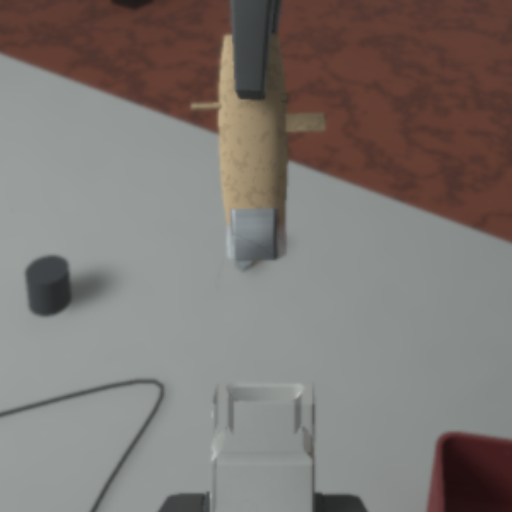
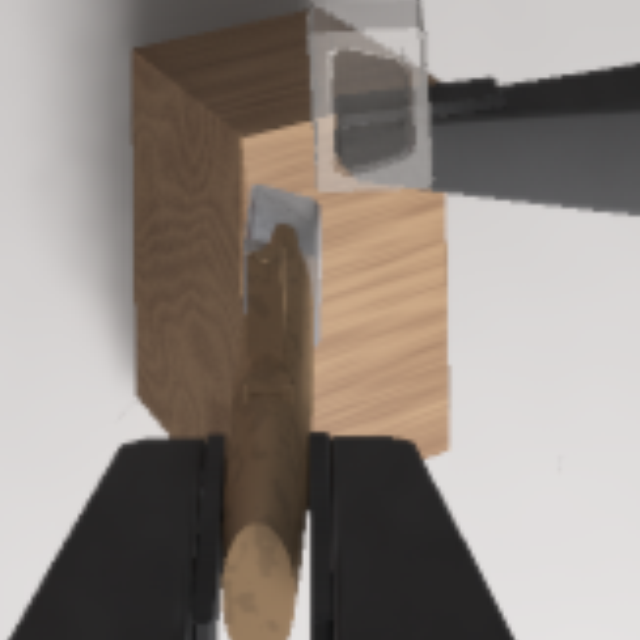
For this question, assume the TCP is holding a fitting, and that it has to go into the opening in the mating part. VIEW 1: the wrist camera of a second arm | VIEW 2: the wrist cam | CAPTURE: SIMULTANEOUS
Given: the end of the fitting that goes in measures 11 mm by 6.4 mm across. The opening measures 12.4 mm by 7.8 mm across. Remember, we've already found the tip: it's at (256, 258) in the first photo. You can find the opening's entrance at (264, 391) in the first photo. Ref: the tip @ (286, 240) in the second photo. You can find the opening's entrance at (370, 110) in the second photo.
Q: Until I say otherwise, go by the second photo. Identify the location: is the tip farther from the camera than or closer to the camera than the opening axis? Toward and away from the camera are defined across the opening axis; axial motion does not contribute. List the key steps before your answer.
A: The second photo: tip at (286, 240), opening at (370, 110)
The first photo: tip at (256, 258), opening at (264, 391)
Let g be the gap along the axis, d the offset away from the second photo's camera, and s the offset to the right in the second photo
s ≈ -8.1 mm
In the second photo it looks 10.4 mm out along the axis: 0.43 g + 0.9 d + 0.04 s = 10.4
In the first photo it looks 21.5 mm out along the axis: 0.95 g + 0.02 d - 0.3 s = 21.5
Solving: g = 20.0 mm, d = 2.3 mm
So: farther
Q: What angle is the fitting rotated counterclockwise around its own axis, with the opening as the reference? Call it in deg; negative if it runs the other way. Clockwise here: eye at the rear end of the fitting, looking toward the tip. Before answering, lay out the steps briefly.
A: Across its tip, its midline runs from (252, 240) to (320, 241)
Matched to the opening, that would run from (252, 241) to (320, 239)
So it's rolled about 3° clockwise
So: -3
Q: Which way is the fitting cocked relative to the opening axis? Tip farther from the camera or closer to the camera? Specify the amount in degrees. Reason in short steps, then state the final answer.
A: If it were straight, the fitting would be seen about 29° from end-on
It's seen about 31° from end-on
Its rear end leans 31 - 29 = 2° farther from the camera, so its tip points closer to the camera
So: 2° closer
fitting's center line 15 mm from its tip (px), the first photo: (254, 173)
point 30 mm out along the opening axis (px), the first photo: (266, 205)
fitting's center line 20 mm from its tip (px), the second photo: (274, 389)
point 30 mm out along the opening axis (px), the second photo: (379, 278)
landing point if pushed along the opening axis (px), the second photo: (290, 133)
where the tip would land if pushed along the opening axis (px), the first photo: (254, 375)
